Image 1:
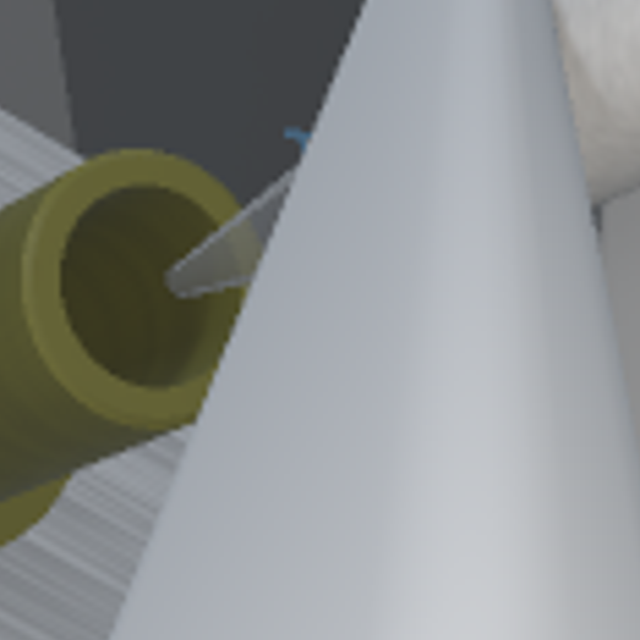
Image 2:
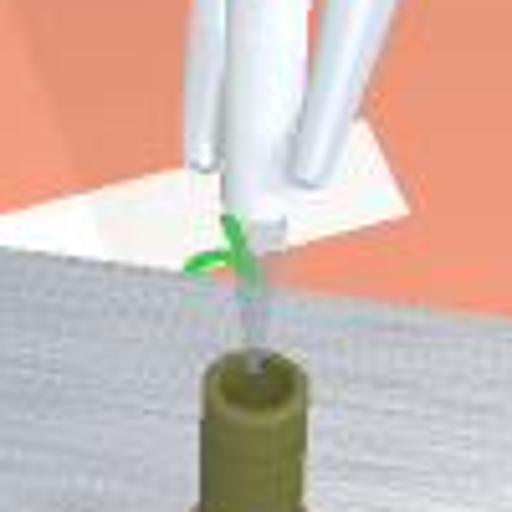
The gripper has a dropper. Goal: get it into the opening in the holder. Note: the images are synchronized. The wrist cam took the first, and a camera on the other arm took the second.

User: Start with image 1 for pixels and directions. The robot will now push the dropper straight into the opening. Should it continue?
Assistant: Yes. It's lined up and straight, so slide it straight in.
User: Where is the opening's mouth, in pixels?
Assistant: [151, 285]
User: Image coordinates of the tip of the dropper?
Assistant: [179, 281]
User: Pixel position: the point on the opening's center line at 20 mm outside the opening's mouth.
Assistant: [355, 187]
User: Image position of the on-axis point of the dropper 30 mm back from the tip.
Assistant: [506, 125]
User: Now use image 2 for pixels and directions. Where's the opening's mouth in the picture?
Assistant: [255, 384]
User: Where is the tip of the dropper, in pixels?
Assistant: [252, 369]
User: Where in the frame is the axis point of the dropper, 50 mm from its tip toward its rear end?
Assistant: [267, 12]
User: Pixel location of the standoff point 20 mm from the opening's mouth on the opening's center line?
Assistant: [260, 253]
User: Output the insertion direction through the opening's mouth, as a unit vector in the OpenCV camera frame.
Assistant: [-0.04, 0.70, 0.72]
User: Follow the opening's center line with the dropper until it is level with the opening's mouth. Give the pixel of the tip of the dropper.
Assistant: [252, 383]
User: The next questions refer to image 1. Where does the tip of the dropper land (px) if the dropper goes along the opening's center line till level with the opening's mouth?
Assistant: [159, 291]
